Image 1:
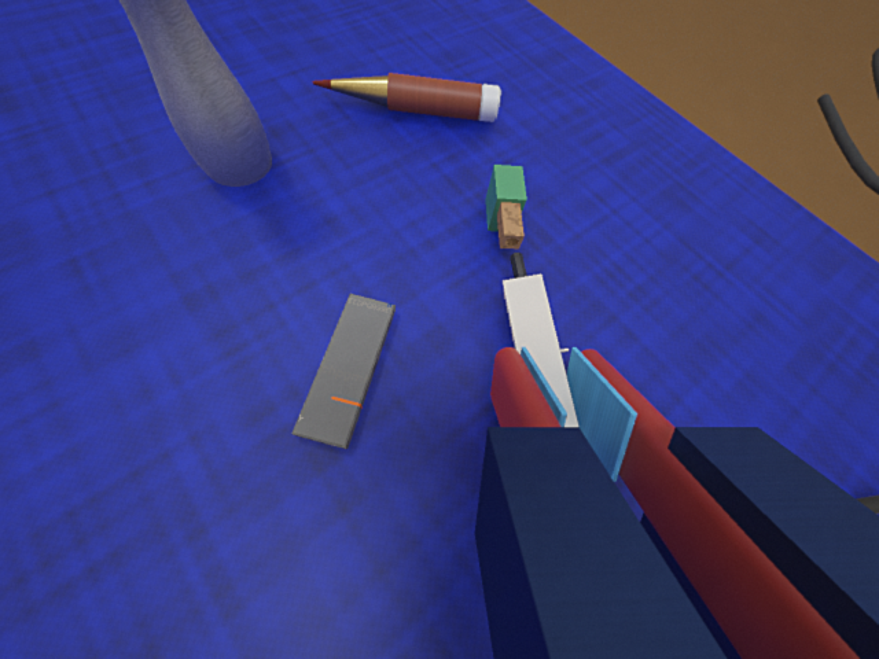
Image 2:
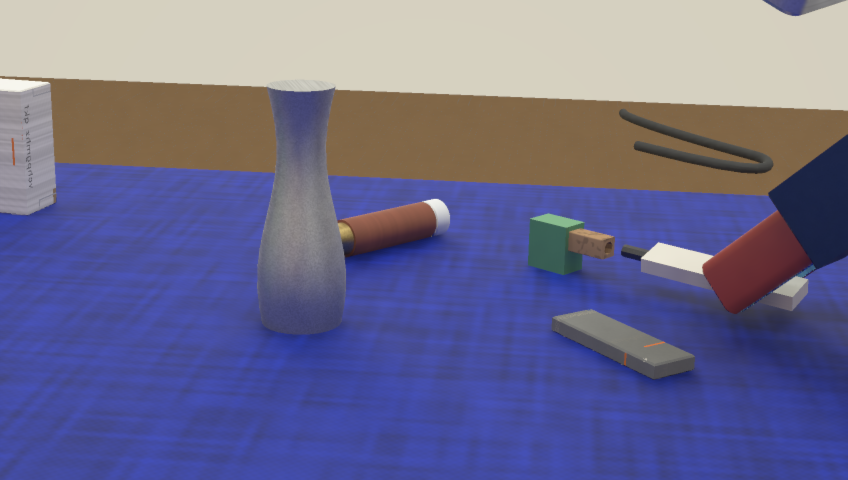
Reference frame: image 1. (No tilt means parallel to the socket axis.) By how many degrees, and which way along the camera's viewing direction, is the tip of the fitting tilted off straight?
4° toward the camera

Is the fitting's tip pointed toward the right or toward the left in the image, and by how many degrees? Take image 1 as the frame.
Toward the left, 5°

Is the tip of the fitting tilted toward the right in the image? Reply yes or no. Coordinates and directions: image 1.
no

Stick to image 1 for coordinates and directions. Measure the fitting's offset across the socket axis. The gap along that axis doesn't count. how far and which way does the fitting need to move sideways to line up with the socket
1 mm left

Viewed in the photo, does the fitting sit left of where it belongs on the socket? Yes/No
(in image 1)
No
